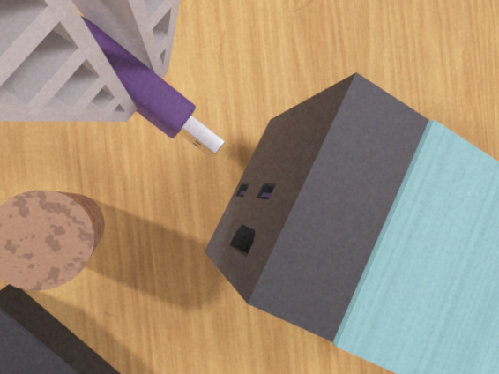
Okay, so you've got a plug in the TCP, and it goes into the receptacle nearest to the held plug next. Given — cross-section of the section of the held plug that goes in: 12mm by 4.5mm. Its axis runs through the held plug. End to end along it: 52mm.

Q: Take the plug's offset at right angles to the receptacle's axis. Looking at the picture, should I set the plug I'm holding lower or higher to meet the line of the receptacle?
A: lower
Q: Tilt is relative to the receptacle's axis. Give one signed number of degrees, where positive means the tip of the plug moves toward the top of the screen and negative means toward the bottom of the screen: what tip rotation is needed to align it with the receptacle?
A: 9.9
